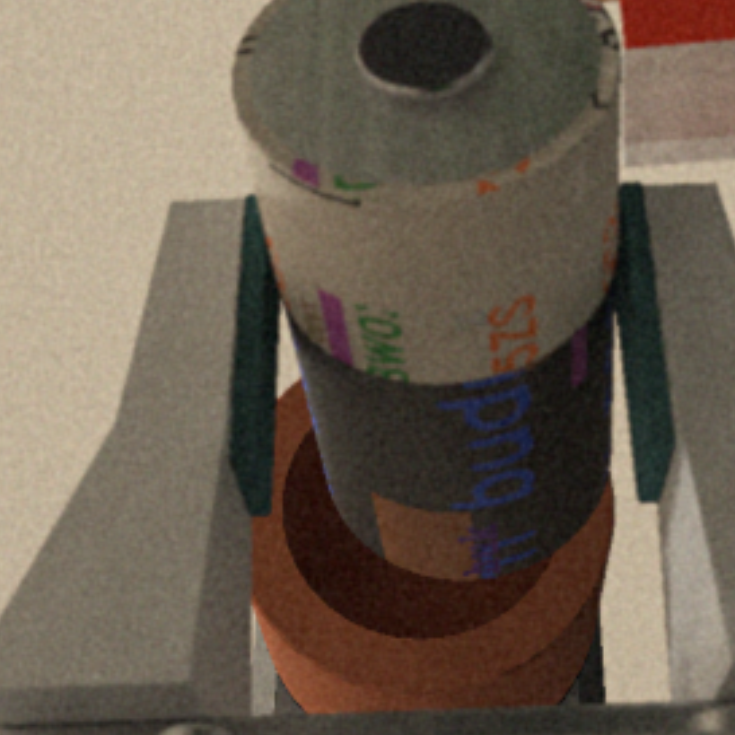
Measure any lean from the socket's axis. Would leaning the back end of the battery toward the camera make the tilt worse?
No

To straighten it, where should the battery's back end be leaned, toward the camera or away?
It should be leaned toward the camera.

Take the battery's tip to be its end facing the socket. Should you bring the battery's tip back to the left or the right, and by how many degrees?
The left, 3°

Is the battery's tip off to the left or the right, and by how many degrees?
The right, 3°

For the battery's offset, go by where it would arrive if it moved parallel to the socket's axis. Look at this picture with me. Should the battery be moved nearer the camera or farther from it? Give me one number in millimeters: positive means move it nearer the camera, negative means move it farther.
-1 mm

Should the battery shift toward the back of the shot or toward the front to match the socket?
Toward the back

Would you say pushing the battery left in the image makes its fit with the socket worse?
No

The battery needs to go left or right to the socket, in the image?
Left
